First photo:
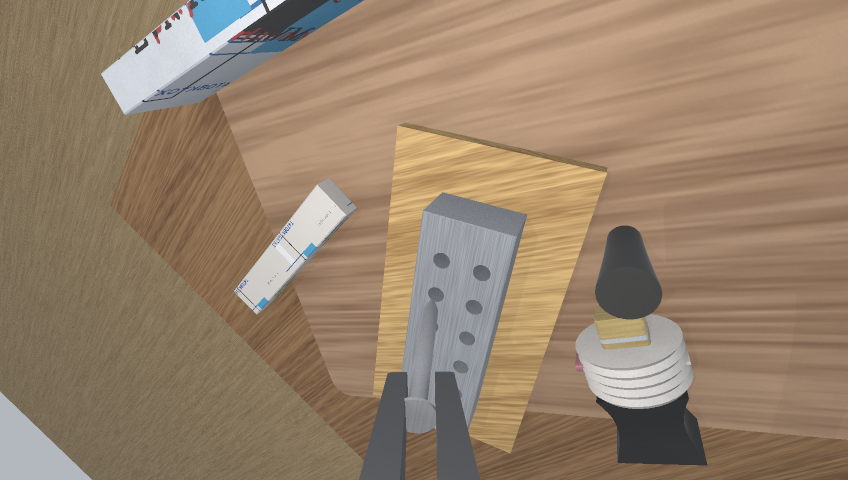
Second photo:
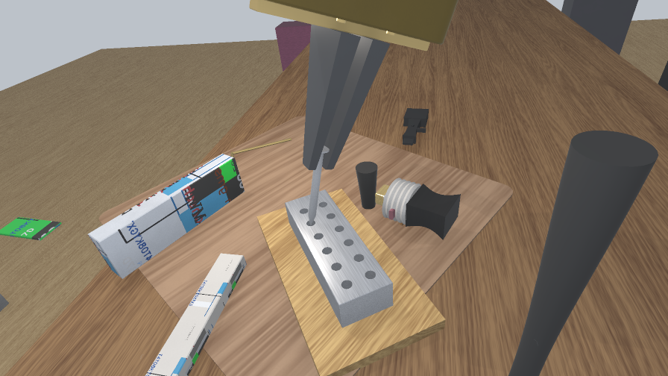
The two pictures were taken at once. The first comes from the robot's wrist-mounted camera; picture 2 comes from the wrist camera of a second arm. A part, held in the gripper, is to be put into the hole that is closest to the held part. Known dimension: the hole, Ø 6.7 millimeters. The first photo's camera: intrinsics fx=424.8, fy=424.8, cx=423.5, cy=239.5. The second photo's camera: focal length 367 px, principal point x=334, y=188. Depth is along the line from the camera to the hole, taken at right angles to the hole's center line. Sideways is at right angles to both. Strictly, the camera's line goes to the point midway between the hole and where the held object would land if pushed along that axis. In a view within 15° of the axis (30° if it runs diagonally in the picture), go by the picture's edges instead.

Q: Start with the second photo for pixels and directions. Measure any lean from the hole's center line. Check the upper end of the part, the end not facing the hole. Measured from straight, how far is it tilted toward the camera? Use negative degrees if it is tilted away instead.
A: -7°
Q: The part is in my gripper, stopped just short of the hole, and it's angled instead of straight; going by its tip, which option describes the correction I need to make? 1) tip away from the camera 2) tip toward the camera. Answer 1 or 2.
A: 1
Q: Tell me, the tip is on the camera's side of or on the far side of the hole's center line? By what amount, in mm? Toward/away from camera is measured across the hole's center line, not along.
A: camera's side, 3 mm
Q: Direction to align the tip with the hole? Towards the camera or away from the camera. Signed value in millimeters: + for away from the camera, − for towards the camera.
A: +3
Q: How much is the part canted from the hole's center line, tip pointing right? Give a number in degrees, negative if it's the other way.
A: -14
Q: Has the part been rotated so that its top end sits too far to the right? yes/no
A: yes
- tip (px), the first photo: x=432, y=298
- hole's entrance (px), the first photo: x=435, y=294
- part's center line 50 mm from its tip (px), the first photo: x=419, y=391
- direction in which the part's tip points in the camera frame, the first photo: [0.10, -0.41, 0.91]
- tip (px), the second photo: x=310, y=225
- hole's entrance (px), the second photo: x=310, y=223
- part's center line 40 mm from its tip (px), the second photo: x=316, y=175
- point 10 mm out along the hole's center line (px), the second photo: x=309, y=212
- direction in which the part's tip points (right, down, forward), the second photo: [-0.13, 0.89, 0.44]
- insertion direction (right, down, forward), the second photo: [0.10, 0.81, 0.58]
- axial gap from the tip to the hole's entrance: 0 mm
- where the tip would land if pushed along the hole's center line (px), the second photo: x=310, y=225
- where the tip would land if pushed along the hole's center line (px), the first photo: x=432, y=298
